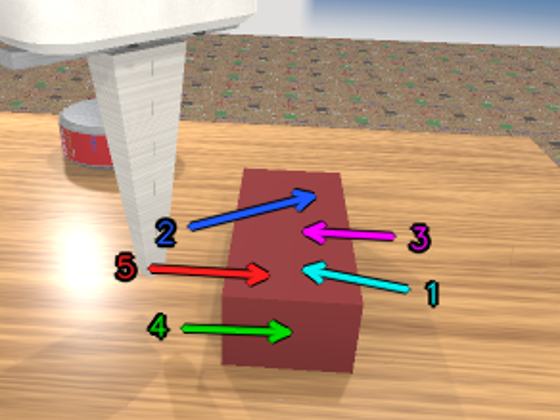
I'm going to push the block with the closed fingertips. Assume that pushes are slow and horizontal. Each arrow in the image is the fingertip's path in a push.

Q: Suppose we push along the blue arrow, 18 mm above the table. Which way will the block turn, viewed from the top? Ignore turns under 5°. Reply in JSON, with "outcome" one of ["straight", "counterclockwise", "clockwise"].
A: {"outcome": "clockwise"}
